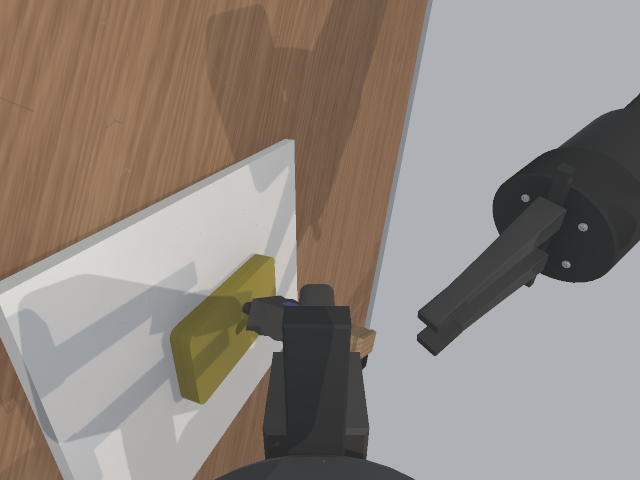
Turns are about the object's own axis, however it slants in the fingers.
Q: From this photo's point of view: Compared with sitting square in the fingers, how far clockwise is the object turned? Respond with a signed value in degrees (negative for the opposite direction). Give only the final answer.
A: +29
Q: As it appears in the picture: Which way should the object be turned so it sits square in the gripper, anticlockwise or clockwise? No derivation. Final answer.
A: anticlockwise
